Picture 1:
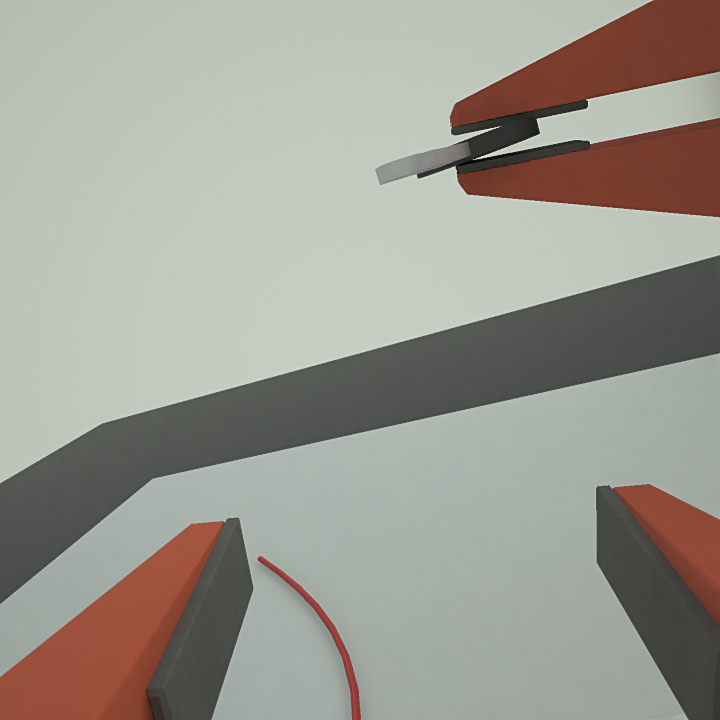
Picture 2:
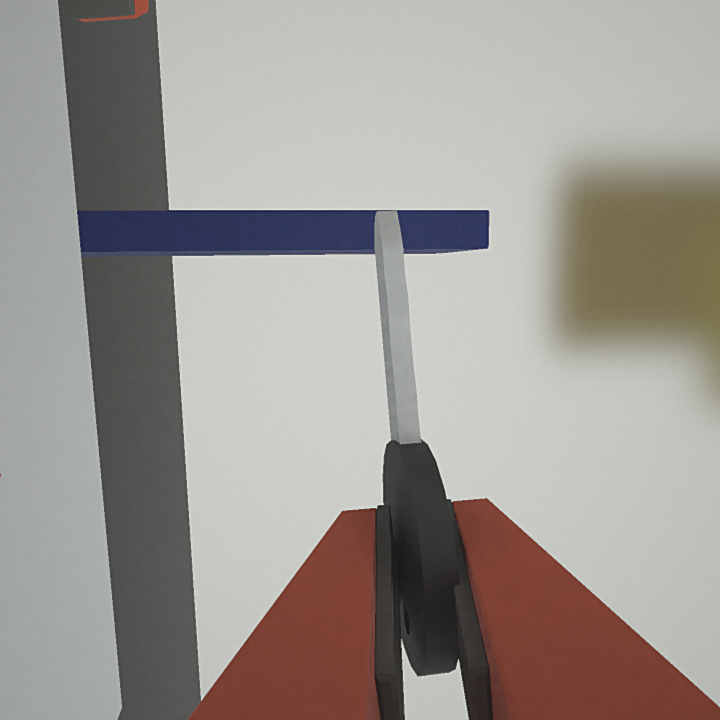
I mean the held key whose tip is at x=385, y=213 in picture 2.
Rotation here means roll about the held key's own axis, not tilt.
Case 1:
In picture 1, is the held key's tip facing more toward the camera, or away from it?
toward
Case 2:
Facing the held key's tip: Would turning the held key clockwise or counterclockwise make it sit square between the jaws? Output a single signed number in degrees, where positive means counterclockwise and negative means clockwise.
-10.2
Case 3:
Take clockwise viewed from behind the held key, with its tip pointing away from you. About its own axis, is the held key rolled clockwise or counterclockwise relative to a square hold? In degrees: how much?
10.2° clockwise
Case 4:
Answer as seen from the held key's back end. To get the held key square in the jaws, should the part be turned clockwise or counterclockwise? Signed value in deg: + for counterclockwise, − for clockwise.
10.2
